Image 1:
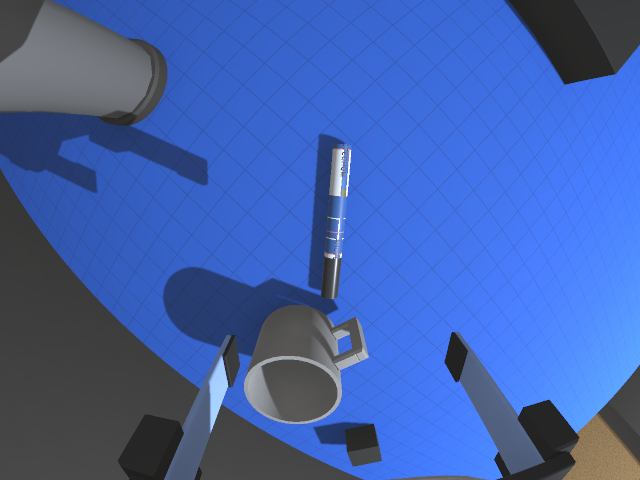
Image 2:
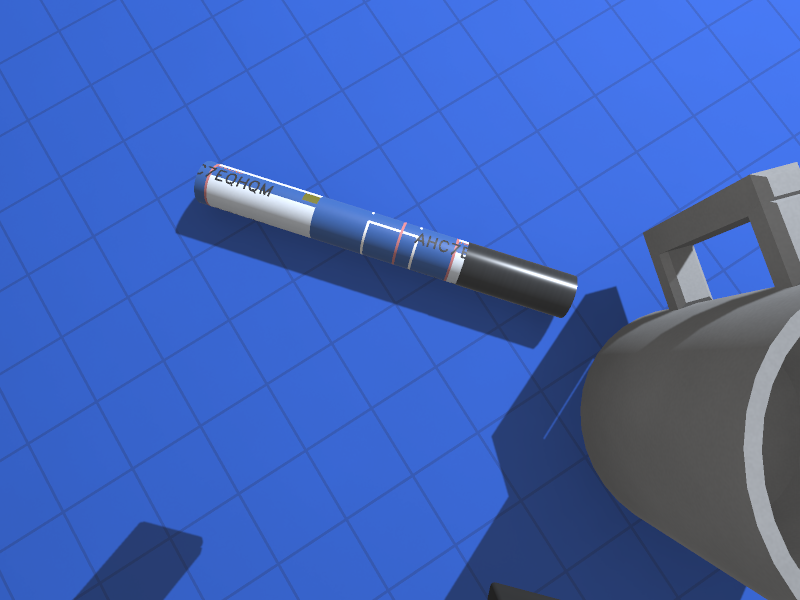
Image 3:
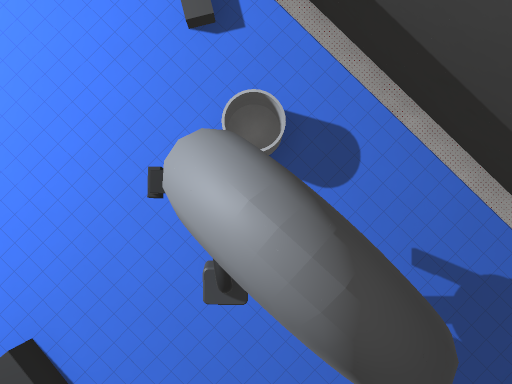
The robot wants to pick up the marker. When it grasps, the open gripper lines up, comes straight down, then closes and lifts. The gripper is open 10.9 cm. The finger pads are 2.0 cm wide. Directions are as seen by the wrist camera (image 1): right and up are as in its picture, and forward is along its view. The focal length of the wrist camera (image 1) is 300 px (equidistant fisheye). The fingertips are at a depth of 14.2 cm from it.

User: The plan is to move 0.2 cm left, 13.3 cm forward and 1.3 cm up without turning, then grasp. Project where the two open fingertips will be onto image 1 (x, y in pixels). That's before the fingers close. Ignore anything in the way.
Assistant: [273, 286] and [389, 286]

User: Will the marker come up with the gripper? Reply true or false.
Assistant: false

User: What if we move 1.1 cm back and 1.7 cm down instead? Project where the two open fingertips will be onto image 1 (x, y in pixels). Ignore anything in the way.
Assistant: [235, 388] and [452, 383]

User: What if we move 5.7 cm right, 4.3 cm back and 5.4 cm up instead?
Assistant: [365, 246] and [589, 245]
